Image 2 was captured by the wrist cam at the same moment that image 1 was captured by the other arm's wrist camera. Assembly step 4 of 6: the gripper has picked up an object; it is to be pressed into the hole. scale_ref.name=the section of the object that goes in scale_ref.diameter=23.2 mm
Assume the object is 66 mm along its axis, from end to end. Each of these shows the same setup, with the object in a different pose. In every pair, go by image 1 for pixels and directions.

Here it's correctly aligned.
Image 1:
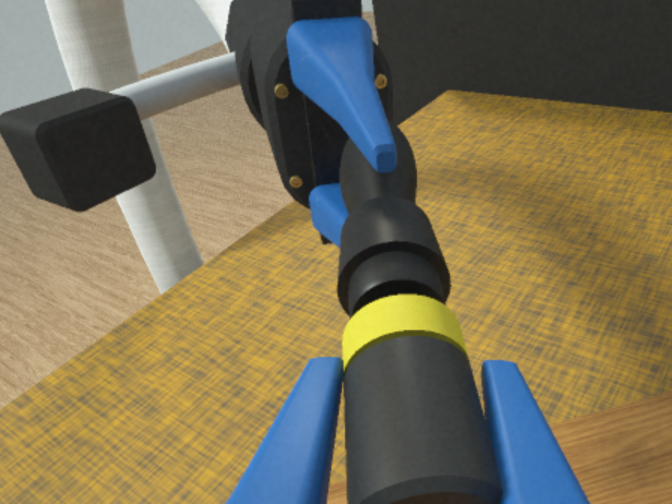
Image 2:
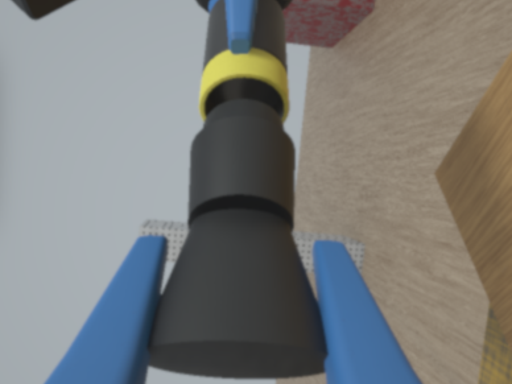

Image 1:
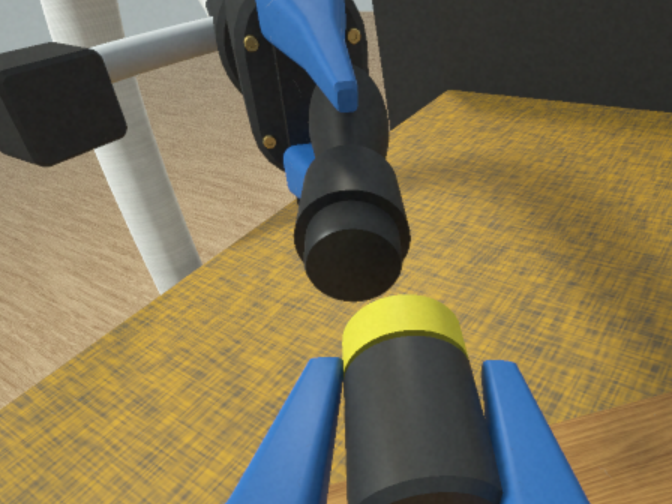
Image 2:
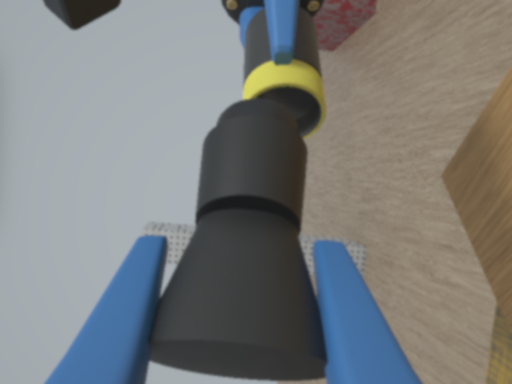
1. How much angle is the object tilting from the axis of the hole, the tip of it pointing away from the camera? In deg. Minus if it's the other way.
4

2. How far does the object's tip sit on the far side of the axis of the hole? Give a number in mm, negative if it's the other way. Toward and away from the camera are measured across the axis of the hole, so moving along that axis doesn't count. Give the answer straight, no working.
-9.5

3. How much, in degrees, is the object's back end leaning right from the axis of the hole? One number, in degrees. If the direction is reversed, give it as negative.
1

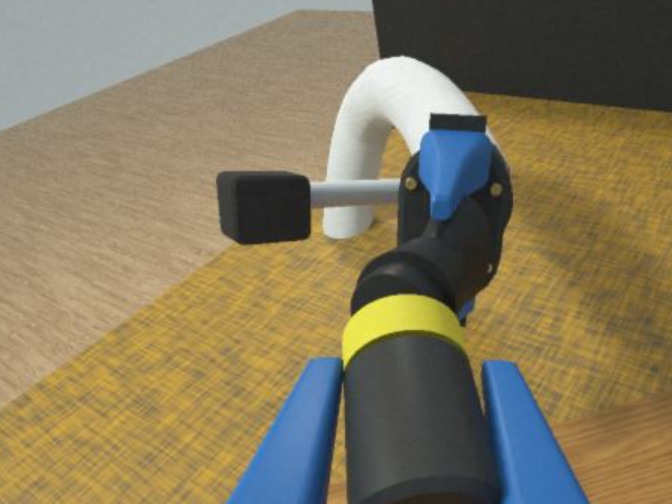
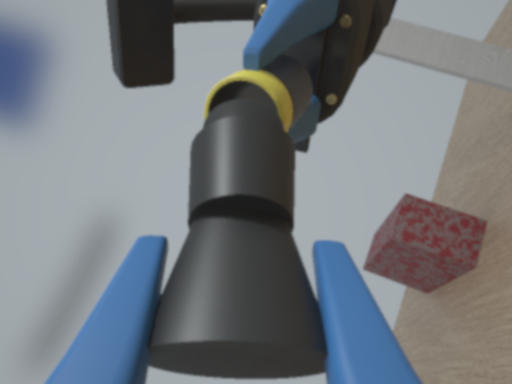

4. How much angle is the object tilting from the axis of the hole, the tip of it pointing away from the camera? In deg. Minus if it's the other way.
-23

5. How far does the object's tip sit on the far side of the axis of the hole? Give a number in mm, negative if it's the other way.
4.7

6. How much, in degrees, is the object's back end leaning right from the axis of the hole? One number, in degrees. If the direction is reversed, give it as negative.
24

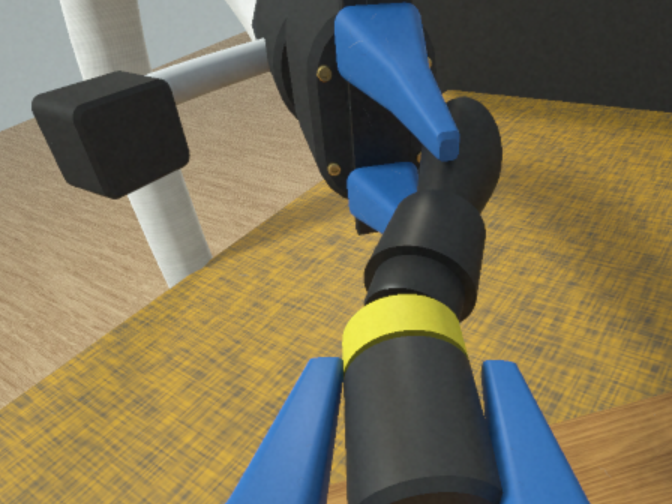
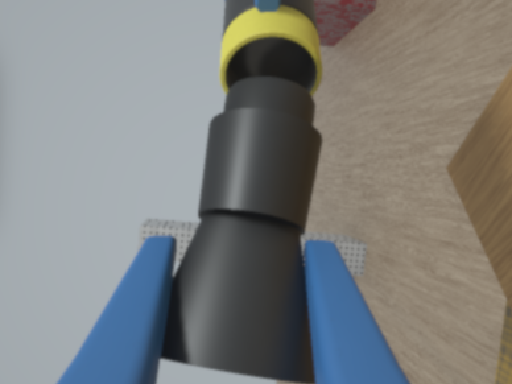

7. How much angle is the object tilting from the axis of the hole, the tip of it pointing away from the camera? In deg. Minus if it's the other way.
6

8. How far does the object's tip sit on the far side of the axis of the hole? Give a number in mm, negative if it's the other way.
0.4

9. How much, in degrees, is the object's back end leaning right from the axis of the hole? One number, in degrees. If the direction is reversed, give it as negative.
21
